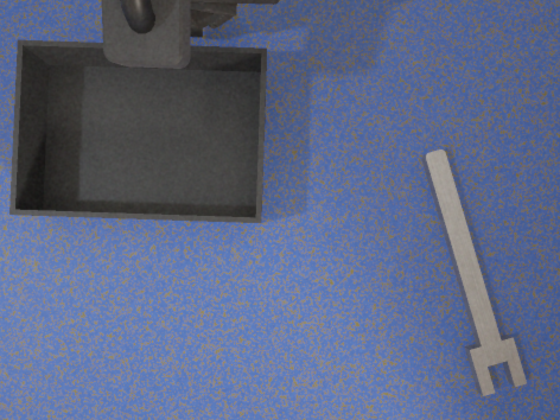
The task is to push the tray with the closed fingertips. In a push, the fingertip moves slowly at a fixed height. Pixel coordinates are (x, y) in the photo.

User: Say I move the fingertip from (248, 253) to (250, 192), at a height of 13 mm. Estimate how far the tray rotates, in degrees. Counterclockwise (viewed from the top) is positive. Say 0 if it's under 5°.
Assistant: 15
